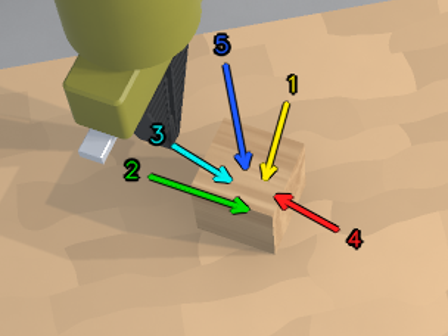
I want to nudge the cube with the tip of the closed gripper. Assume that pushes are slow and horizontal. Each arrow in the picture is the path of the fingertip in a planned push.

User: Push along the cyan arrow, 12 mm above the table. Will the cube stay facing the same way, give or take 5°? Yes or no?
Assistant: Yes
